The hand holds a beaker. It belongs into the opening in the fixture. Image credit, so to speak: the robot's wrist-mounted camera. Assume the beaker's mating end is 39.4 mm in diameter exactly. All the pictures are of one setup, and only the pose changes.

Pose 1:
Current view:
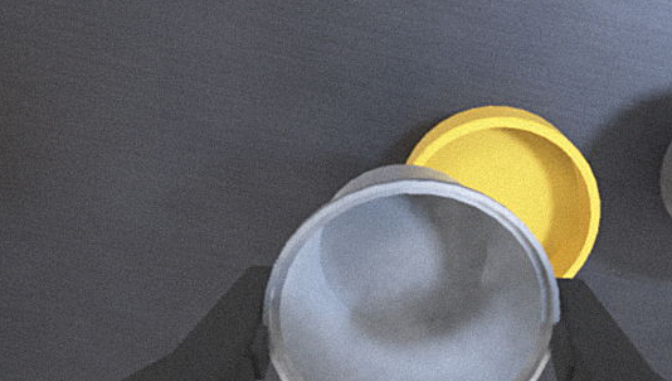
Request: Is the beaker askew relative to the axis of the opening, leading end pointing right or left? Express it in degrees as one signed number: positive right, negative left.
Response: -4.8
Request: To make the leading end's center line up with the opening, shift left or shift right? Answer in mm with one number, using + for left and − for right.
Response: -22.4
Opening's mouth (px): x=496, y=221
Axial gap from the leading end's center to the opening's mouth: 18.1 mm

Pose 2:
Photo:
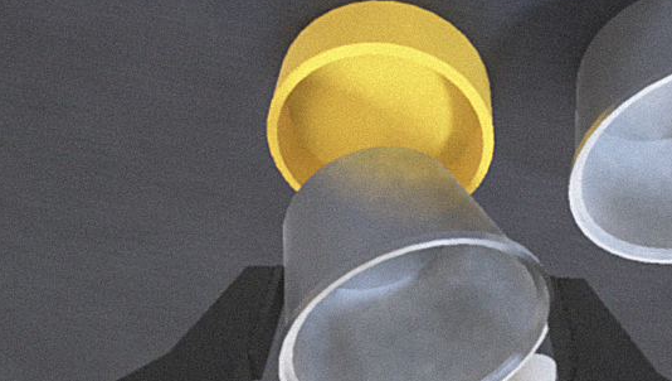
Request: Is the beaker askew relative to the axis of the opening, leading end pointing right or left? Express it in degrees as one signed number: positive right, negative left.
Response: -17.9
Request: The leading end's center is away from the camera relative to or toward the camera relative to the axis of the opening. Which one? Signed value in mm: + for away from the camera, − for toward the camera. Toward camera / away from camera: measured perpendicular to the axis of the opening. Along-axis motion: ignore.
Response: 6.6
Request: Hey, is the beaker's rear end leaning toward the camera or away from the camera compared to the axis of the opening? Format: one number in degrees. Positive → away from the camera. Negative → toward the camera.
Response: -7.4
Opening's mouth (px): x=380, y=148
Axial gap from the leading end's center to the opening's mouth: 17.4 mm

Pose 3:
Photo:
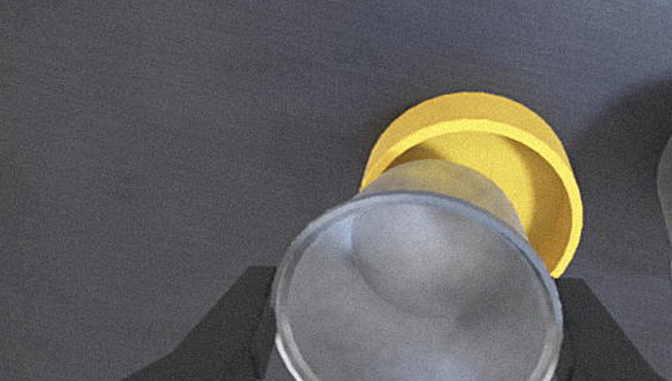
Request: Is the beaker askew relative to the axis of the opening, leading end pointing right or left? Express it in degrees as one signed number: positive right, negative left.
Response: 4.5
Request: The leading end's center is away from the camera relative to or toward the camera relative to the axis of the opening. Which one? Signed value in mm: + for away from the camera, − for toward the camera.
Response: 1.8
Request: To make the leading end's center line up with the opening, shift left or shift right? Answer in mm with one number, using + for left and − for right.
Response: -7.4
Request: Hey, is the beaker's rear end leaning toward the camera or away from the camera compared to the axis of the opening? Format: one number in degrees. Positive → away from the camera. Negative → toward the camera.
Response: -6.4
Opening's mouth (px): x=467, y=229
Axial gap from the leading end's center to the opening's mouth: 3.9 mm

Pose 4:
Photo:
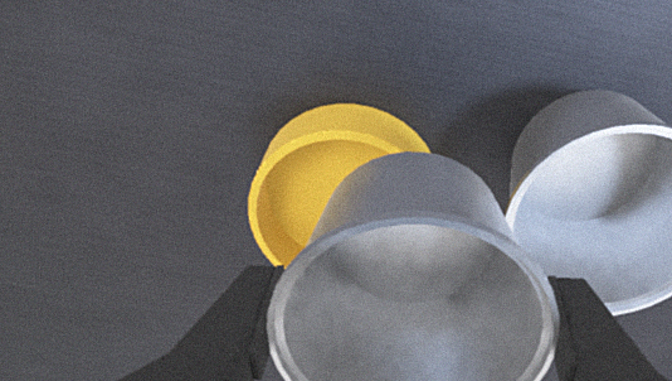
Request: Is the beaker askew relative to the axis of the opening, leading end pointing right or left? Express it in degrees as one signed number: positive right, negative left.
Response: -1.1
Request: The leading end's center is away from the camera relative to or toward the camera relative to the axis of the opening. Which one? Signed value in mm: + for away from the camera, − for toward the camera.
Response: -14.0
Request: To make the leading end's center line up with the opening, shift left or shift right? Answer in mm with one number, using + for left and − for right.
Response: 16.2
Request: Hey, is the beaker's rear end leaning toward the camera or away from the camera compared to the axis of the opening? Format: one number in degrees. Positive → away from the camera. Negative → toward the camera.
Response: -0.6
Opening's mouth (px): x=345, y=222
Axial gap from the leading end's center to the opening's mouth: 23.2 mm
